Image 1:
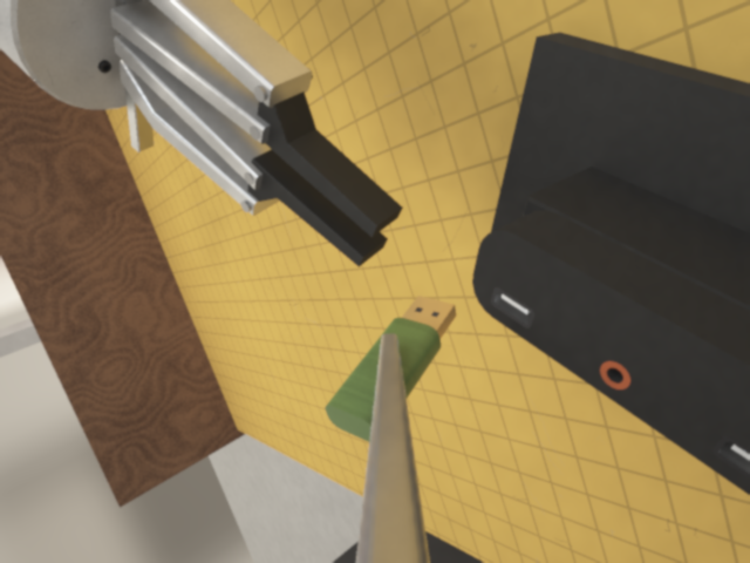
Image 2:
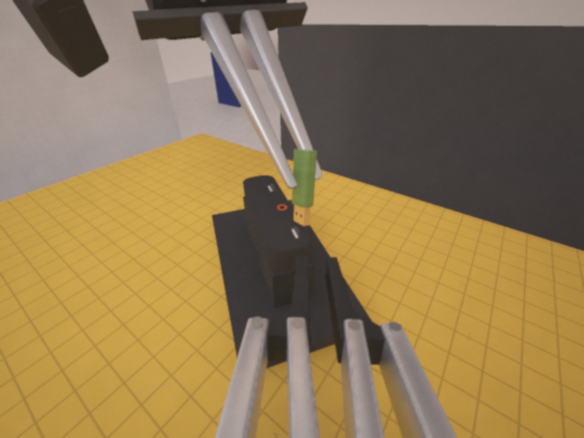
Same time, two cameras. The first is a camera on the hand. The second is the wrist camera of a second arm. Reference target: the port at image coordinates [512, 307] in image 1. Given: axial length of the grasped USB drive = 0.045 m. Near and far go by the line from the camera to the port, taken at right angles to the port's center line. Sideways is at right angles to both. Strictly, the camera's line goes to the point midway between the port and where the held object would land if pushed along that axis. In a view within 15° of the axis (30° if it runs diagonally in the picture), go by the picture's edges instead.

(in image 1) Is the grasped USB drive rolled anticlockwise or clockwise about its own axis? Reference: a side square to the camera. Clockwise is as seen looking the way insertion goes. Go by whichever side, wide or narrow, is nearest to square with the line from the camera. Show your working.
Across its tip, its midline runs from (419, 300) to (456, 309)
Square to the camera, that would run from (420, 293) to (454, 317)
So it's rolled about 32° anticlockwise
Answer: anticlockwise

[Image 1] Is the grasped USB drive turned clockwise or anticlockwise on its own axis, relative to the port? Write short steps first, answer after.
Across its tip, its midline runs from (419, 300) to (456, 309)
Matched to the port, that would run from (419, 297) to (456, 312)
So it's rolled about 11° anticlockwise
Answer: anticlockwise

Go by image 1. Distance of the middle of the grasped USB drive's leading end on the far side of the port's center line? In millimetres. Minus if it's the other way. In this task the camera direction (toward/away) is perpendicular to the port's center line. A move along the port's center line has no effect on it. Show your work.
Image 1: tip at (437, 305), port at (512, 307)
Image 2: tip at (301, 222), port at (296, 232)
Let g be the gap along the axis, d the offset away from image 1's camera, and s the offset downward in image 1
s ≈ -11.7 mm
In image 1 it looks 17.2 mm out along the axis: 0.72 g + 0.7 d + 0.04 s = 17.2
In image 2 it looks 3.3 mm across the axis (right is positive): 0.97 d + 0.24 s = 3.3
Solving: g = 18.4 mm, d = 6.3 mm
Answer: 6.3

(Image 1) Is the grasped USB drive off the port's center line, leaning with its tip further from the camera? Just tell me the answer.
yes

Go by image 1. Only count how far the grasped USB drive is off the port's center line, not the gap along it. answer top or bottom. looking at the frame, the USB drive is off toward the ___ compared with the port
top

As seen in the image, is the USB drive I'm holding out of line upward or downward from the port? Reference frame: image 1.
upward

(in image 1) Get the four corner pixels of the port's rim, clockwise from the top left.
(497, 290), (531, 312), (527, 325), (493, 302)

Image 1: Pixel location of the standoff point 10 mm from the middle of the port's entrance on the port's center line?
(490, 321)

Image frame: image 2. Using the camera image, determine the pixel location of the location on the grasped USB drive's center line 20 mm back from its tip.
(303, 192)

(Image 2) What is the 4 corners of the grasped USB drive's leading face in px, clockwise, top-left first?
(293, 220), (299, 219), (309, 225), (303, 226)

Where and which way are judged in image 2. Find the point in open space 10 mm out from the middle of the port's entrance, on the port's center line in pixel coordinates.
(296, 221)

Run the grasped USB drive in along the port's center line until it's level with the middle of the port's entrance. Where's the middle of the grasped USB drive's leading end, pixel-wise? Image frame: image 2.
(300, 244)

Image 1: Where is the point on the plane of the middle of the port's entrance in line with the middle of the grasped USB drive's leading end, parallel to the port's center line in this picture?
(478, 281)

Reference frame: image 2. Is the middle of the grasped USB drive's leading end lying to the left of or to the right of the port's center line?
right

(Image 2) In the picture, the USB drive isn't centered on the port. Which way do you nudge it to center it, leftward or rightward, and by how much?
Leftward, 3.5 mm
